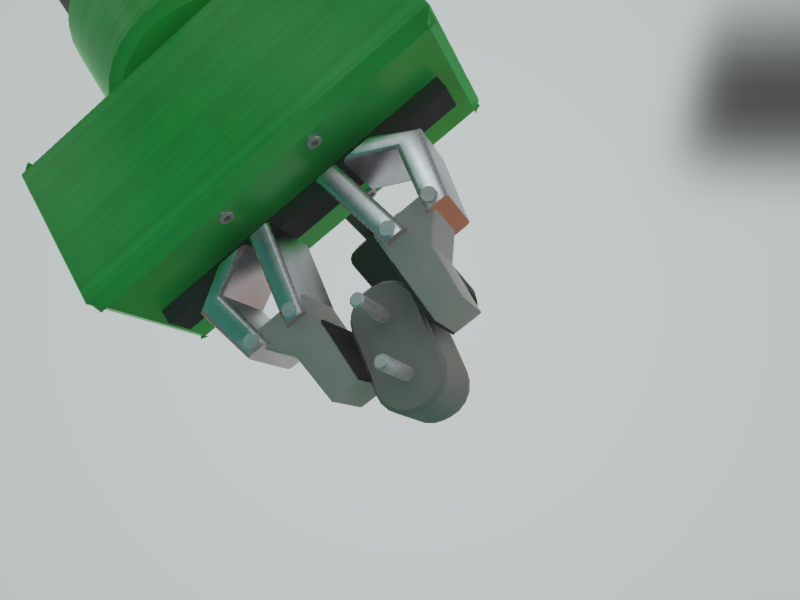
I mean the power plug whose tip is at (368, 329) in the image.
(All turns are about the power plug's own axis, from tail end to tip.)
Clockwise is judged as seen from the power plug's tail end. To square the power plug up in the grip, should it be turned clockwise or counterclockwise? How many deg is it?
Clockwise, 11 deg

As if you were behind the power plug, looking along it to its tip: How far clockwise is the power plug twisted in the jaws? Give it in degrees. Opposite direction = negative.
-11

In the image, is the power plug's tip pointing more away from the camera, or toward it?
Toward

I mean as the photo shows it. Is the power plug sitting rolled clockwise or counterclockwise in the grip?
Clockwise
